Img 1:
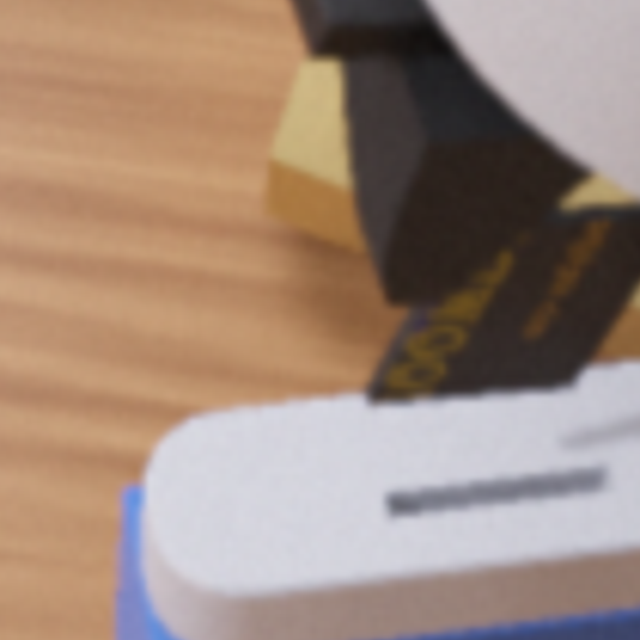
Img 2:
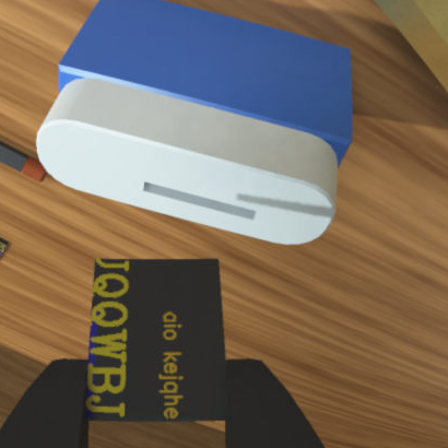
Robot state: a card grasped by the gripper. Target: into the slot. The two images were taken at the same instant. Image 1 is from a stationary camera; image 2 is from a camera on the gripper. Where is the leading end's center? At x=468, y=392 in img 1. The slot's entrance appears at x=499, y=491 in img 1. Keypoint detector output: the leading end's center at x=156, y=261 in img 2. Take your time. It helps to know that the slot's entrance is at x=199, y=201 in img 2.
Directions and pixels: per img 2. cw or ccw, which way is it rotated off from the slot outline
ccw

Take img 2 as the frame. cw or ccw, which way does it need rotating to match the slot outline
cw

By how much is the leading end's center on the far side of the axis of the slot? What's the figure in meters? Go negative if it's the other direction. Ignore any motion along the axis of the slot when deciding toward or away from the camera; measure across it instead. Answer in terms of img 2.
-0.0019

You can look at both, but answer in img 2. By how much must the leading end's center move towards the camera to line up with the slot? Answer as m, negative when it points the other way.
-0.0019

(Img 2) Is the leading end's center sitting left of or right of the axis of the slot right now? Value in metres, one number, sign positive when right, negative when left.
-0.0051

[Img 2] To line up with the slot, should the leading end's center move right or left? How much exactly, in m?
right, 0.0051 m

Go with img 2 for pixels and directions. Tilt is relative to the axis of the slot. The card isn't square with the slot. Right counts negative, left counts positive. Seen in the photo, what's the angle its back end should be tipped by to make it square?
14.2°

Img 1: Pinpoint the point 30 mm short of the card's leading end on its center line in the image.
x=571, y=224

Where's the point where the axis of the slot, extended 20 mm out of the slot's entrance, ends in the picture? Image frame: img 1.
x=520, y=395

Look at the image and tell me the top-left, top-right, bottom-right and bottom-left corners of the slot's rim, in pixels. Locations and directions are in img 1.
x=382, y=492, x=609, y=464, x=615, y=491, x=388, y=519

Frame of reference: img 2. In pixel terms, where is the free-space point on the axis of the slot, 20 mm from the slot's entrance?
x=179, y=278

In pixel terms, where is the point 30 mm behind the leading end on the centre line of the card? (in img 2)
x=156, y=409

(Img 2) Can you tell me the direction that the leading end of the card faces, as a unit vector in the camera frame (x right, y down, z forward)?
[0.00, -0.72, 0.70]

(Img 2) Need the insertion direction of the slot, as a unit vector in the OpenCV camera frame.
[0.25, -0.69, 0.68]

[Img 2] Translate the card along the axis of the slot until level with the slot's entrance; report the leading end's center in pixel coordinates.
x=178, y=189

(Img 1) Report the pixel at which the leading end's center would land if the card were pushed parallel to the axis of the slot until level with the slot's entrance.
x=450, y=481

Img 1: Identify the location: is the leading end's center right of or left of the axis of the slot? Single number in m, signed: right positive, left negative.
-0.0054

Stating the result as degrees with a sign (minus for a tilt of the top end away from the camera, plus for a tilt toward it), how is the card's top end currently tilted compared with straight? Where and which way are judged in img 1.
-6.5°

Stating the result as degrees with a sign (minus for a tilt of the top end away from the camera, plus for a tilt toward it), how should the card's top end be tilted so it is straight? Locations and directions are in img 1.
+6.5°
